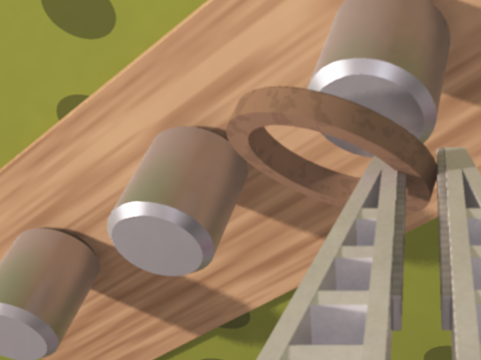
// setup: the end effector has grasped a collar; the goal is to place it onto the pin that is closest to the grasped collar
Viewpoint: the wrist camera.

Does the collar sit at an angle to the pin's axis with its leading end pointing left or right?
right
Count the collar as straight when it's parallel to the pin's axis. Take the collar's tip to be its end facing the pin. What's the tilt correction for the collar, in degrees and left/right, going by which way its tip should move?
4° left
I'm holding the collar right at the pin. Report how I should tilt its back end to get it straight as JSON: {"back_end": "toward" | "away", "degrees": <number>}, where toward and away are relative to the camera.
{"back_end": "toward", "degrees": 22}
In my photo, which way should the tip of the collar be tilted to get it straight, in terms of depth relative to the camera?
Away from the camera
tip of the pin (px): [368, 117]
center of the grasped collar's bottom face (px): [337, 142]
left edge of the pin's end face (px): [314, 102]
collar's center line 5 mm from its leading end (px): [327, 167]
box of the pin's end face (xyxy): [313, 74, 424, 157]
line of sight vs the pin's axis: 45°
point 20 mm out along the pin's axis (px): [344, 202]
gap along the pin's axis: 0.007 m
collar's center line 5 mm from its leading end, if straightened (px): [330, 163]
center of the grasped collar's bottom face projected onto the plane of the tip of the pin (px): [346, 115]
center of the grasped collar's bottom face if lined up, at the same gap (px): [360, 144]
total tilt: 22°
